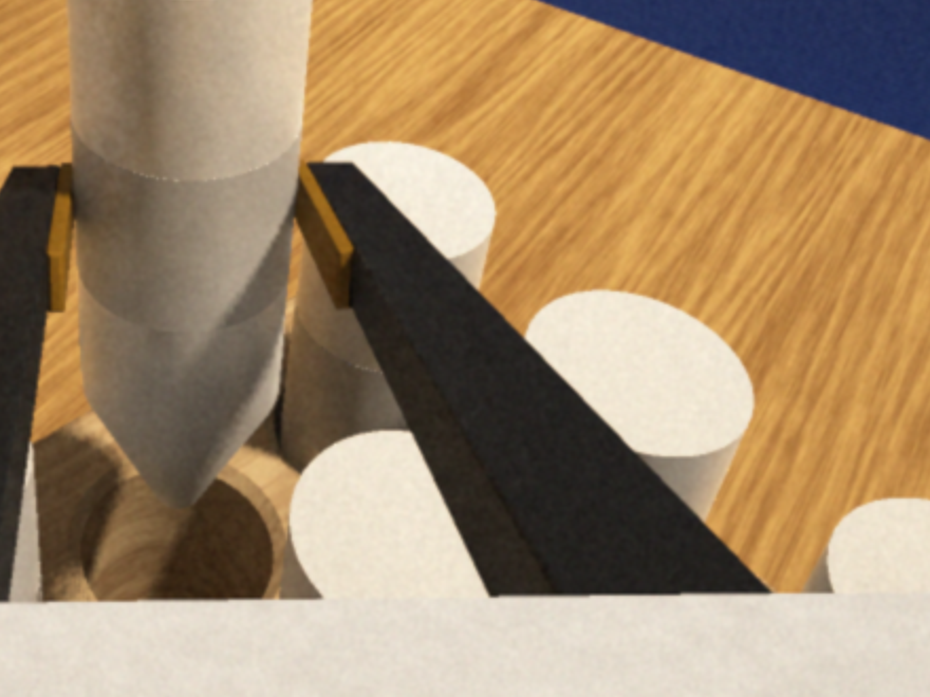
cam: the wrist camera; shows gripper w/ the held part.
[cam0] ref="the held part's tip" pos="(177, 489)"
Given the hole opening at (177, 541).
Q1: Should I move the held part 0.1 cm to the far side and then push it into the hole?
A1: Yes. It's already straight, so go ahead.

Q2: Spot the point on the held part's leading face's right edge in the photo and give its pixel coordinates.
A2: (200, 490)

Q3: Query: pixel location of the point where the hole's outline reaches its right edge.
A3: (274, 548)

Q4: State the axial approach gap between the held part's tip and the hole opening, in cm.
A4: 1.3 cm

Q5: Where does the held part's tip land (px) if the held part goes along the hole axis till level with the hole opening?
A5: (174, 549)

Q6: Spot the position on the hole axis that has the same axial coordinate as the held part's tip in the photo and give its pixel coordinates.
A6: (179, 481)
